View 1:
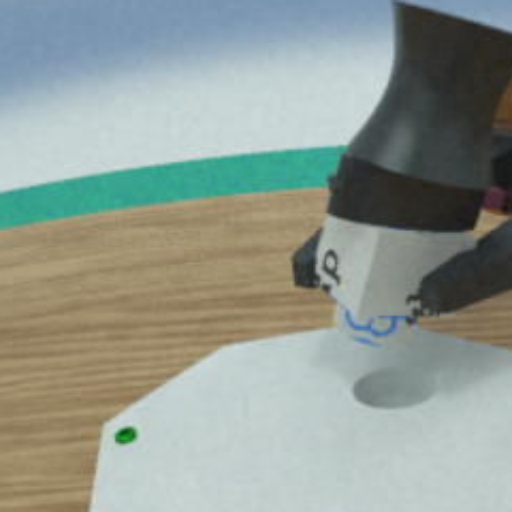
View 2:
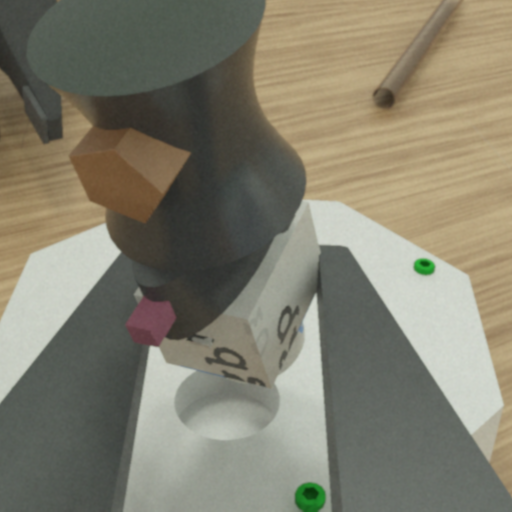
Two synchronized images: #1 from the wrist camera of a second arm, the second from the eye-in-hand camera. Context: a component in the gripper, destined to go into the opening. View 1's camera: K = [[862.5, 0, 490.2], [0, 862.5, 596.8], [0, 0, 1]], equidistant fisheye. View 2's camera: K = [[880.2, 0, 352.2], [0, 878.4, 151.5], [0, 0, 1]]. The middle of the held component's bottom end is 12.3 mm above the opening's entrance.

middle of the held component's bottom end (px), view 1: [372, 329]
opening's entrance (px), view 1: [395, 386]
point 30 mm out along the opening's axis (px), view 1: [386, 248]
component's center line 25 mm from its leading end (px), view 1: [406, 212]
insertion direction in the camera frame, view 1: [0.00, 0.73, 0.69]
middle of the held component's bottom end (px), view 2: [257, 343]
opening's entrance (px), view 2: [227, 399]
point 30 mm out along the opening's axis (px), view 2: [233, 255]
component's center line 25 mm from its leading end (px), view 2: [222, 240]
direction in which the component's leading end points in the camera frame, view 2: [0.13, 0.74, 0.66]
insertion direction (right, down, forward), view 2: [-0.10, 0.87, 0.48]
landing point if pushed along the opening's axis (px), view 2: [254, 398]
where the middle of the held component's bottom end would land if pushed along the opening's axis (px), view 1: [376, 383]
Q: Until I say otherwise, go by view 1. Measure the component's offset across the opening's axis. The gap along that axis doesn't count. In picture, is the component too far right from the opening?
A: No
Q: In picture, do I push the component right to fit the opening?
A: Yes
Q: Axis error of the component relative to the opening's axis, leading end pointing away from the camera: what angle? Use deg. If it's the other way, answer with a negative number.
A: -2
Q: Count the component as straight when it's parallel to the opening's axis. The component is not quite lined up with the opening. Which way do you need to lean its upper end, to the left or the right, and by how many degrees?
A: To the left, 18°
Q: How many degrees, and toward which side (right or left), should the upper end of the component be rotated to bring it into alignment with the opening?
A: 18° to the left
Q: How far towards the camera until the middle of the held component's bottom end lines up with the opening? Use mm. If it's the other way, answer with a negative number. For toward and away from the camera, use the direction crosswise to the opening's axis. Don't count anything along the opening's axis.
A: 2.3
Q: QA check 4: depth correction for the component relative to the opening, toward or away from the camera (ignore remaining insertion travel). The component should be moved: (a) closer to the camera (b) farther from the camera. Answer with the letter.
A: a
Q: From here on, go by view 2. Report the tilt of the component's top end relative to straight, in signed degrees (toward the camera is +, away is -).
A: +12°
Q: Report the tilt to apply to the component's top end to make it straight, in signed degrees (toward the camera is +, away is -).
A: -12°
